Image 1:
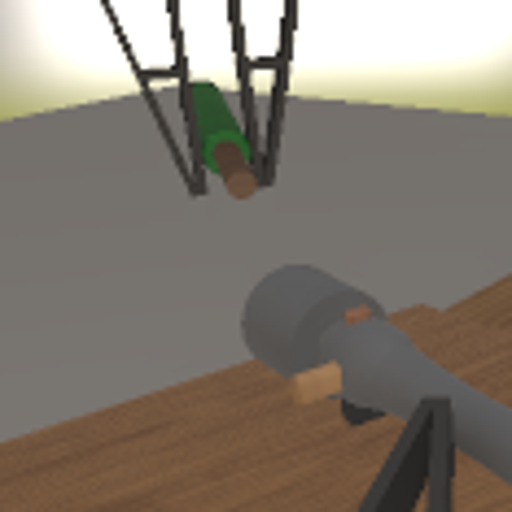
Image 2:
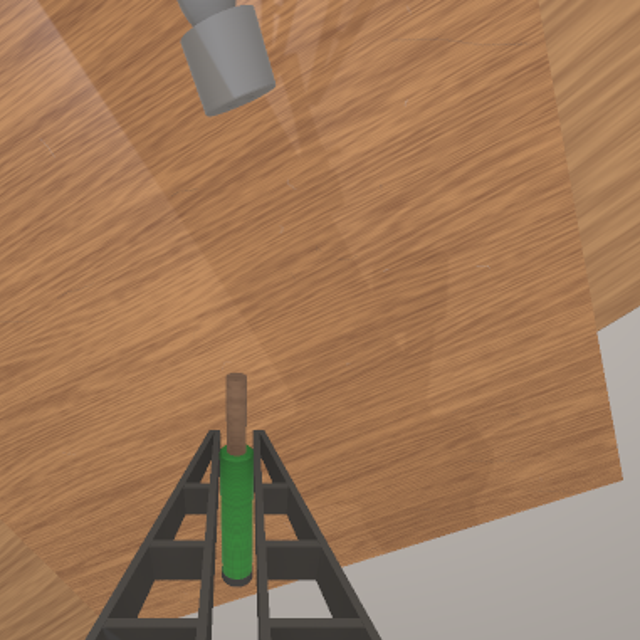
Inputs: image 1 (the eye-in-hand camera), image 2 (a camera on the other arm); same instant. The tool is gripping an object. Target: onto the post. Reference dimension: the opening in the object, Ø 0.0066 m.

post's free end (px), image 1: (241, 185)
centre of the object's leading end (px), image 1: (290, 315)
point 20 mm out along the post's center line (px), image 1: (255, 214)
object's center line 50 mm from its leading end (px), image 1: (484, 429)
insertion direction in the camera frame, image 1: [-0.33, -0.38, 0.86]
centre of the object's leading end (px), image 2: (240, 101)
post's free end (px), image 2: (236, 376)
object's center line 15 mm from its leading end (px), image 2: (217, 26)
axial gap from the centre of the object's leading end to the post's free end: 68.7 mm
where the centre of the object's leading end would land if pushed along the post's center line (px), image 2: (241, 374)
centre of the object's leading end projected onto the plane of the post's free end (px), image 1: (235, 192)
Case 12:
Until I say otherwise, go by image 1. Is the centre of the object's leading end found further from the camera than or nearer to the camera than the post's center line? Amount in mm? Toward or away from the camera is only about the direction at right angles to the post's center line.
further, 1.0 mm
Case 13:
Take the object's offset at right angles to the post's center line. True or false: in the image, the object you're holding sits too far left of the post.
True
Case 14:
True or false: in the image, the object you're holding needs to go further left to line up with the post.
False
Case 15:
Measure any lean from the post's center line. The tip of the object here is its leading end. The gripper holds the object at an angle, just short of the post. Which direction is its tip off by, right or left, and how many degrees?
Left, 19 degrees
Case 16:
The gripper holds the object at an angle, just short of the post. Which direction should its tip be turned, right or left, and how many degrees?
Right, 19 degrees
